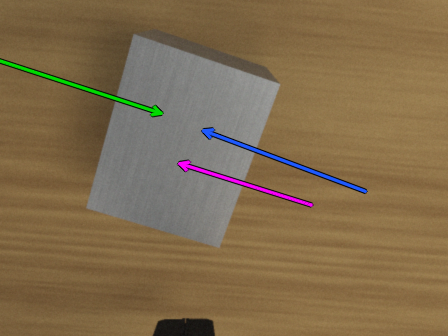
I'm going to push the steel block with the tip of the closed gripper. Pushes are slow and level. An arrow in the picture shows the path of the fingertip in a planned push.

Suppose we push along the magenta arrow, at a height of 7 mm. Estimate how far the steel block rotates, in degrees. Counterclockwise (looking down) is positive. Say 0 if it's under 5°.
-41
